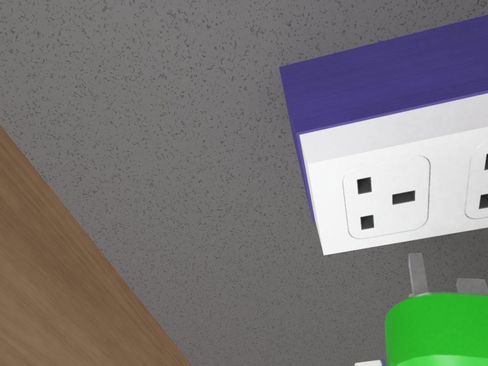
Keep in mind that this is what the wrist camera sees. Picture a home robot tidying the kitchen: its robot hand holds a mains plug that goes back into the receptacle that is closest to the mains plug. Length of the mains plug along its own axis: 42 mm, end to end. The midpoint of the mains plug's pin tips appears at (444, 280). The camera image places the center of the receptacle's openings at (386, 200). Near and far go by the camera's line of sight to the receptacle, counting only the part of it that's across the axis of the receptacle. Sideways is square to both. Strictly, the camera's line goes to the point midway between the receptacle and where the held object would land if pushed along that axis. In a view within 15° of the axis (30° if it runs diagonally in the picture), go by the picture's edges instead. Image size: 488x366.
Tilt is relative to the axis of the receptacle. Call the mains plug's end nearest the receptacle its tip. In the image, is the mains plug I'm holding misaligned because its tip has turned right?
Yes
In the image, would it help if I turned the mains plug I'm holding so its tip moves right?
No
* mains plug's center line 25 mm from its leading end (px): (460, 349)
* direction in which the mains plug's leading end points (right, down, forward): [0.25, -0.60, 0.76]
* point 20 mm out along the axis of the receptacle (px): (402, 229)
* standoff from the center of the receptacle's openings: 47.9 mm
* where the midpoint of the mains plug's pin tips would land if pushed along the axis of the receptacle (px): (396, 198)
